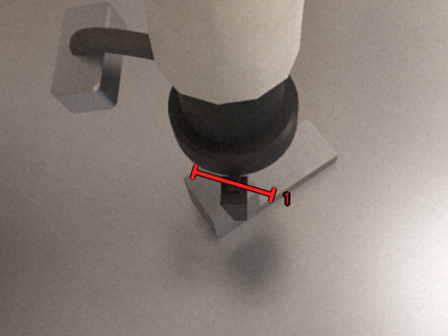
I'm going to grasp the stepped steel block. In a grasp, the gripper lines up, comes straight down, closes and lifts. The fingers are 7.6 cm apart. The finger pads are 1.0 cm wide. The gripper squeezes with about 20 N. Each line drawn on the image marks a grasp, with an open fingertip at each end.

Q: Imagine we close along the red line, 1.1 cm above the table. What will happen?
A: A finger hits the stepped steel block on the way in.
